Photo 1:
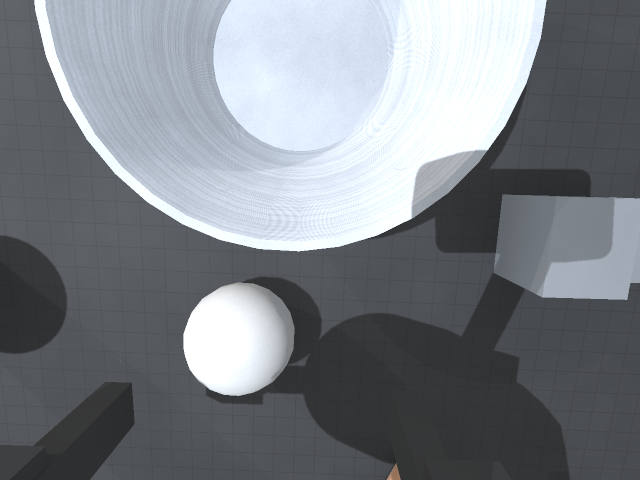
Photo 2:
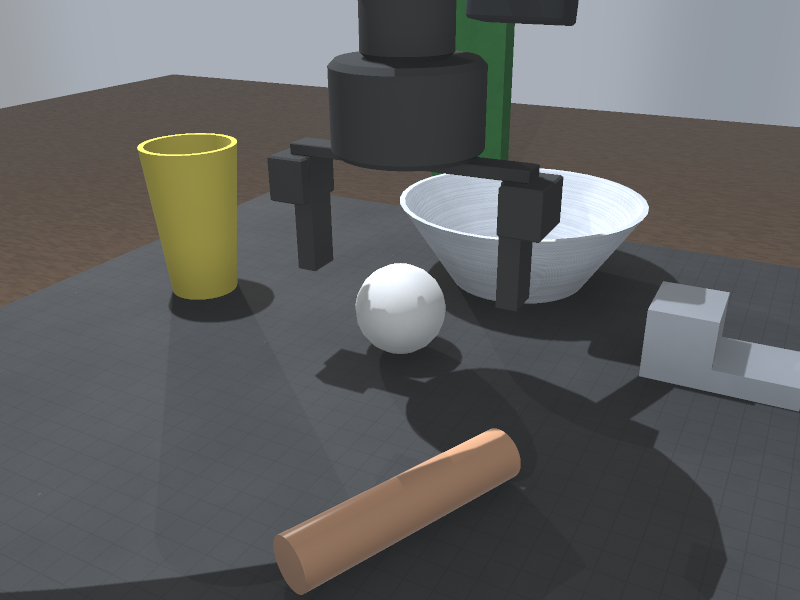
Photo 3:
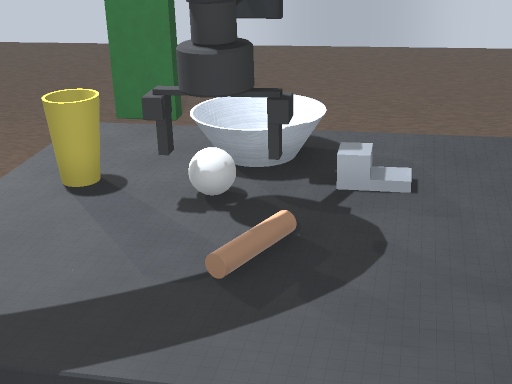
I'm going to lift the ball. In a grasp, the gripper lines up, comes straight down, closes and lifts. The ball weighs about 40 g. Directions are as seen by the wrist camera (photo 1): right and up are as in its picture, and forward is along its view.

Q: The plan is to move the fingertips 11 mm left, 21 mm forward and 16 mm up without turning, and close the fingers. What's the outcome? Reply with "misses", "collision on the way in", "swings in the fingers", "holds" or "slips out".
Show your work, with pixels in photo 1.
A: Open fingertips: (135, 347) and (356, 354)
Their height above the table: 28 mm
Way in: clear.
The fingers overlap it by 23 mm from their tips.
Width at the pads: 49 mm
Once gripped, the pads press on it about 10° from head-on.
Weight: about 40 g
Center of mass: (241, 336), 6 mm horizontally from the middle of where it's gripped
The pads can hold that.
Answer: holds

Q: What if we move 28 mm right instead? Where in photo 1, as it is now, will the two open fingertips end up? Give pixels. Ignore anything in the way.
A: (201, 403) and (458, 411)

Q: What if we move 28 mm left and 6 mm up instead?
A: (65, 387) and (321, 395)

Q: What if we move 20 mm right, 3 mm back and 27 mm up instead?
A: (179, 338) and (441, 345)

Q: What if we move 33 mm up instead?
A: (133, 321) and (389, 328)
